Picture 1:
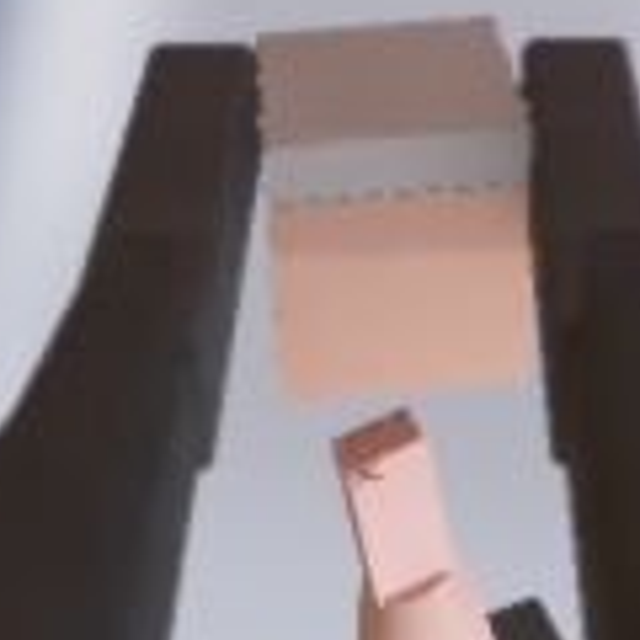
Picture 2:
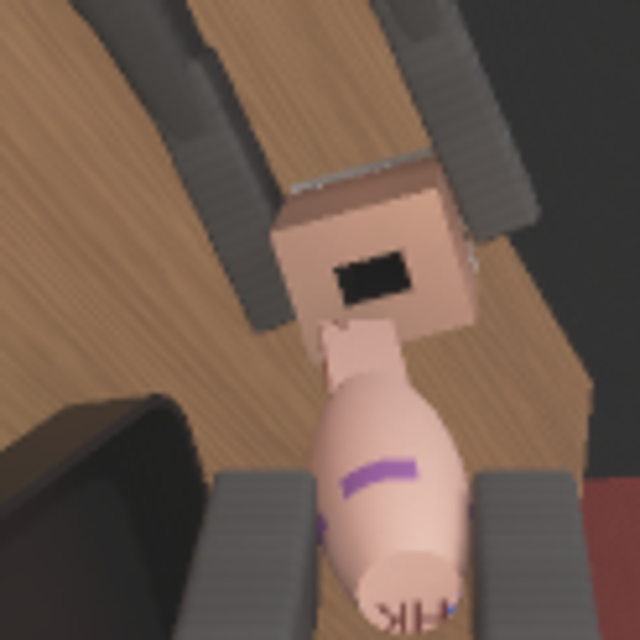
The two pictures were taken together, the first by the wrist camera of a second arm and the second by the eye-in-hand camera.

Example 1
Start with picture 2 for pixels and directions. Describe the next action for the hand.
Swing the held piece's back end 9.5° left, pivoting on its tip. Twist it 15.8° counterclockwise, as seen from its back end. Shift the held piece 2 mm closer to the camera. Then push it straight in.
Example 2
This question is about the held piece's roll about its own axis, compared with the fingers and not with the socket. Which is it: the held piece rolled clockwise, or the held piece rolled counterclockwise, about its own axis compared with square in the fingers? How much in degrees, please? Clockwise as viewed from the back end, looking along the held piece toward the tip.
Clockwise, 0.2°
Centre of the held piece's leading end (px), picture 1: (378, 438)
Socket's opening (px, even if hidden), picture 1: (393, 320)
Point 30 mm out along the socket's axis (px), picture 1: (399, 577)
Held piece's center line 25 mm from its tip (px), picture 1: (416, 611)
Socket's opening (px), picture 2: (373, 278)
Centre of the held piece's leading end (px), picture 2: (356, 337)
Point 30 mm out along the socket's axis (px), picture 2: (352, 367)
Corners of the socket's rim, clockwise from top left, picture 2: (332, 267), (401, 249), (413, 289), (345, 307)
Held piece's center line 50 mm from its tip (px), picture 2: (405, 572)
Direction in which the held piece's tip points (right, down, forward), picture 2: [-0.13, -0.35, 0.93]
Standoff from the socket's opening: 15 mm
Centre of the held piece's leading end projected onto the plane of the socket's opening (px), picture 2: (366, 296)
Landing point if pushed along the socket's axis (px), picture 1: (374, 307)
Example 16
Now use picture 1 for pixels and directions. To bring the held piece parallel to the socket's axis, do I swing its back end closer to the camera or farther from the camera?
Closer
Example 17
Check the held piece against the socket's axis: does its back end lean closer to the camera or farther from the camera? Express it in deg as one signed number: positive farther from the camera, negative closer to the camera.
6.0
